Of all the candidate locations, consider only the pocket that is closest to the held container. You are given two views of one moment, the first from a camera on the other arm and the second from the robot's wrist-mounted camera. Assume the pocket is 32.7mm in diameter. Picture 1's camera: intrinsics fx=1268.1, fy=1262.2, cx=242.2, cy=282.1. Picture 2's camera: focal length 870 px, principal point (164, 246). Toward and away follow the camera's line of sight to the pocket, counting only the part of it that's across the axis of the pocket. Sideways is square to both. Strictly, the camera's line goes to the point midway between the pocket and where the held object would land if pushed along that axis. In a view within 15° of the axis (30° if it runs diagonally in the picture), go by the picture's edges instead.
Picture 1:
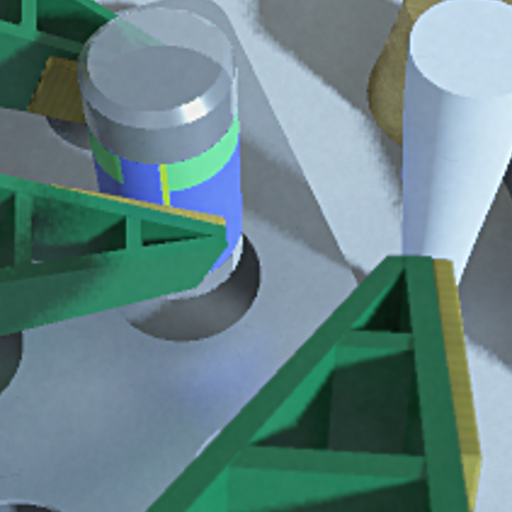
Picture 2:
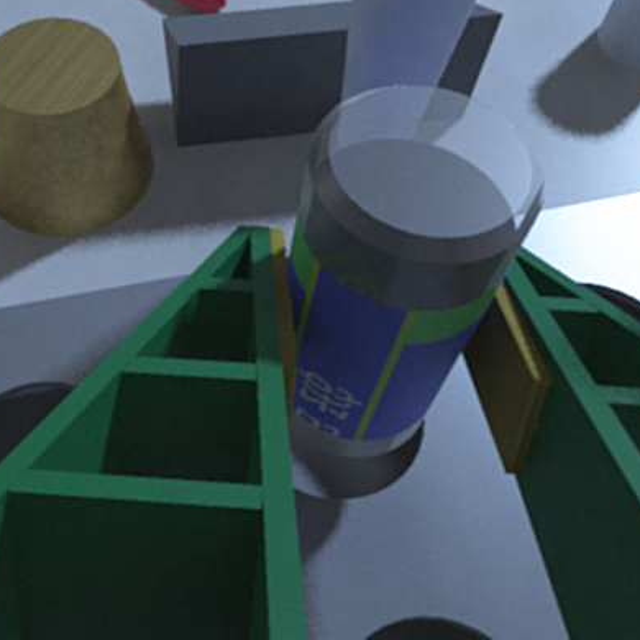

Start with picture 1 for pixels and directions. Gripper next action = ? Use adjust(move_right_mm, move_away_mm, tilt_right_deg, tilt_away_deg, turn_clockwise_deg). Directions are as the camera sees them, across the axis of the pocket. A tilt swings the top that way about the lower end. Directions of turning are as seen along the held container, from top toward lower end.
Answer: adjust(0.8, 0.5, 0, 0, 0)
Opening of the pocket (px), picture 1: (184, 274)
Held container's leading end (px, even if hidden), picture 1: (177, 248)
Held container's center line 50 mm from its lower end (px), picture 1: (159, 90)
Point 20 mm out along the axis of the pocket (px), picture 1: (178, 221)
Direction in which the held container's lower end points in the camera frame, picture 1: [0.02, 0.52, 0.85]
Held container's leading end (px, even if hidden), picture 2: (345, 385)
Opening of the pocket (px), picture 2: (331, 409)
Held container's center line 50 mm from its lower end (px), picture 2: (412, 201)
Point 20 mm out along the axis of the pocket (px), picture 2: (350, 356)
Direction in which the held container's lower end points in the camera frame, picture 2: [0.01, 0.58, 0.82]
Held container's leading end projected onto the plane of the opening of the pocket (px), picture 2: (334, 413)
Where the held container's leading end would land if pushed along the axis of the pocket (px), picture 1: (180, 276)
